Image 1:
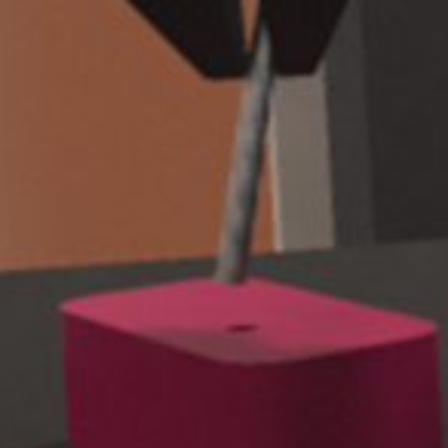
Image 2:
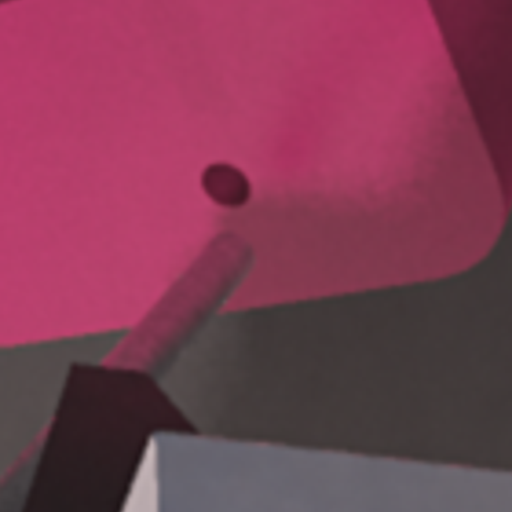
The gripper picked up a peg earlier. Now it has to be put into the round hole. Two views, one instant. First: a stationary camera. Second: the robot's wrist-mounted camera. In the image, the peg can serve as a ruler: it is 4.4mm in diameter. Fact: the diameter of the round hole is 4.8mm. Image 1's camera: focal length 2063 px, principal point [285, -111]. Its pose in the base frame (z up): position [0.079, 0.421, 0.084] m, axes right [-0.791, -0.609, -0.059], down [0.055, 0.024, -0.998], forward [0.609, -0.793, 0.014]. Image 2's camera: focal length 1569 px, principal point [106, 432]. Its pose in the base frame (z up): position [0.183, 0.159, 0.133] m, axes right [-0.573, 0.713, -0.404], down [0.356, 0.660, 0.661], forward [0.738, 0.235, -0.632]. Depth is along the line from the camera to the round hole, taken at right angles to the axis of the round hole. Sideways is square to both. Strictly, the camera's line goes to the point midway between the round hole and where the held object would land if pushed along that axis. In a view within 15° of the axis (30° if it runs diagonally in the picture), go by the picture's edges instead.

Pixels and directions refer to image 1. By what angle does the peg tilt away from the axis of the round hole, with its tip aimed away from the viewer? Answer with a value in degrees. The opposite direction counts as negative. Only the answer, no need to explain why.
-1

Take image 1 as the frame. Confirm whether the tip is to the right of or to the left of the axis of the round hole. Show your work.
Tip at [230, 282], round hole at [242, 328]
Gap along the axis ≈ 7.4 mm
Pushed straight in, it lands at [233, 333]
Its miss has a component of 9.6 px to the left
Scale that way ≈ 6.81 px/mm
Offset = 9.6 / 6.81 = 1.4 mm
So: Left

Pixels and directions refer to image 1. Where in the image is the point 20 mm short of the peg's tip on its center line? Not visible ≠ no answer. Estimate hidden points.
[250, 146]

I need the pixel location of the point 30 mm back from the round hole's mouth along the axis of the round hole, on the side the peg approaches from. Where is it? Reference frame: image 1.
[231, 125]

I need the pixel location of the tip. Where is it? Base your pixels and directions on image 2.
[231, 255]

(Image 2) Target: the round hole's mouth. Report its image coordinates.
[225, 185]

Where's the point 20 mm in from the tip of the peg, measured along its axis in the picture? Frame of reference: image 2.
[140, 362]

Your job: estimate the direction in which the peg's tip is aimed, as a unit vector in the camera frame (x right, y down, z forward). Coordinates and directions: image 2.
[0.41, -0.50, 0.76]

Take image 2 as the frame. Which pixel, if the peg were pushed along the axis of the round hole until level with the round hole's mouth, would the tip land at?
[260, 206]

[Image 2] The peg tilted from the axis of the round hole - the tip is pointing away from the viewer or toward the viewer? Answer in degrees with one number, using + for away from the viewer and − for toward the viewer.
10

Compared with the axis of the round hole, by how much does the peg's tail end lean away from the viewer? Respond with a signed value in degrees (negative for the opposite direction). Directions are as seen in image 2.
-10
